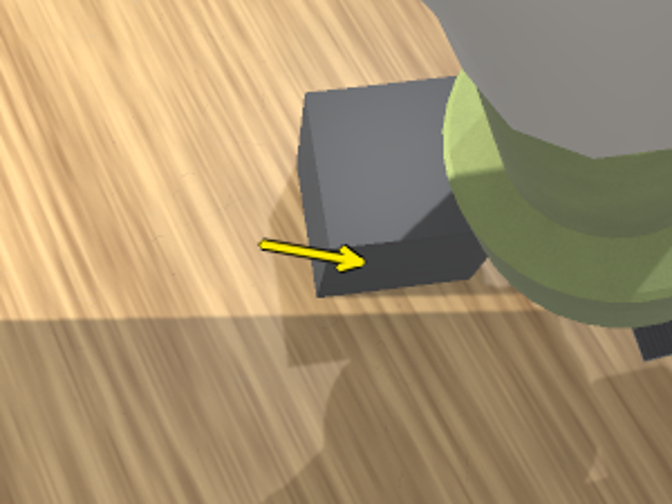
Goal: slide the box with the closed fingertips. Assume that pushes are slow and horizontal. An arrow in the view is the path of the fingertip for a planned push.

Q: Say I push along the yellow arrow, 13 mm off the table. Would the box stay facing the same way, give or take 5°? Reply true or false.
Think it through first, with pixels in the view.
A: The push goes from (263, 244) to (359, 261).
In the view, it goes mostly right.
The center of mass is at (392, 191). Projected to the push's height, it's at (384, 210).
The push's line passes below the center of mass.
Pushing right, below the center of mass, turns it counterclockwise.
Answer: false
